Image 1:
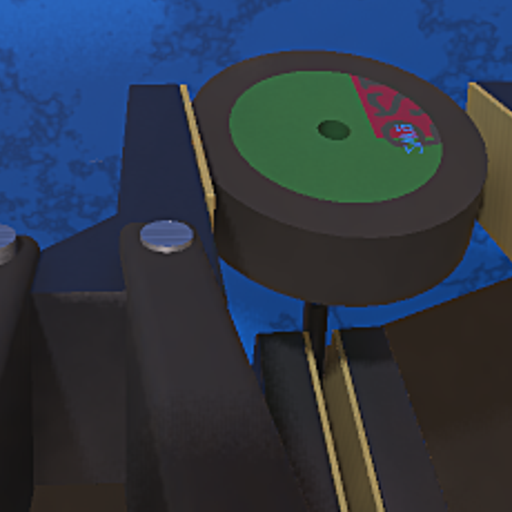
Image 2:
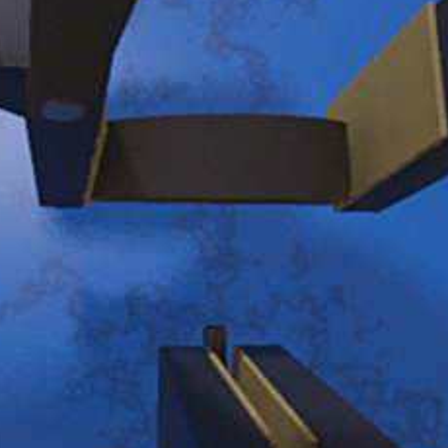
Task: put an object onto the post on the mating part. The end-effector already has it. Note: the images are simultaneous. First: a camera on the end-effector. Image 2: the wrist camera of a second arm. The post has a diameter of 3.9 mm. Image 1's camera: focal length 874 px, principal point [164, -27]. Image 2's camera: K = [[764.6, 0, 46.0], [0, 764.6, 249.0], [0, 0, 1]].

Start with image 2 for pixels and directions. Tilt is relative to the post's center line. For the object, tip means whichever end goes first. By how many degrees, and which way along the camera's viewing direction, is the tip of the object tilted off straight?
6° away from the camera
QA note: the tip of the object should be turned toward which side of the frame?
Right
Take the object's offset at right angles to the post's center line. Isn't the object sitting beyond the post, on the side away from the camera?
No
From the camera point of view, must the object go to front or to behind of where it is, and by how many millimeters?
To behind, 2.1 mm
